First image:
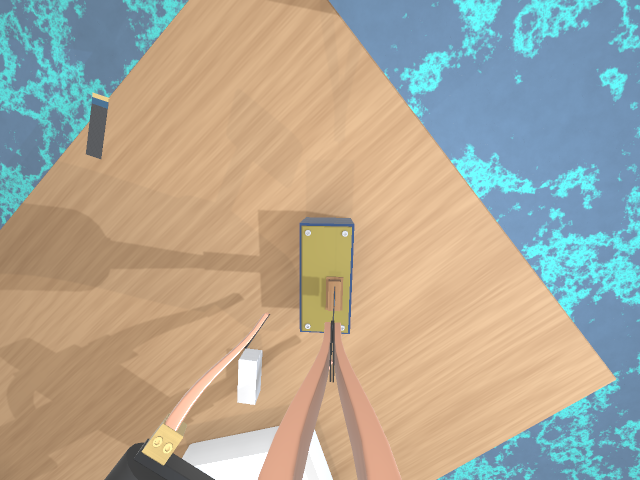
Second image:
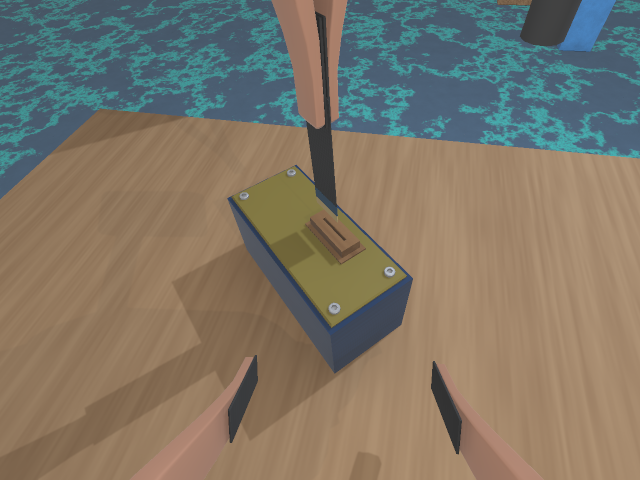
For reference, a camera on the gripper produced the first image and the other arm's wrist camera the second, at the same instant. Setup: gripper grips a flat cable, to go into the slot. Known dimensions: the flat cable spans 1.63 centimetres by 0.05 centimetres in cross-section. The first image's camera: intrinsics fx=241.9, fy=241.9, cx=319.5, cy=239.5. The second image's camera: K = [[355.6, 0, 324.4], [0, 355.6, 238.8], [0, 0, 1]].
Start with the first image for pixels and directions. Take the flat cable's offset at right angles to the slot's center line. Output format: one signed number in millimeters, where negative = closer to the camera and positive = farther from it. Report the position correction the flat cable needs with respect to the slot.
5.1
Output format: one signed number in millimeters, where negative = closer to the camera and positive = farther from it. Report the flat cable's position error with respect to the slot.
-5.1
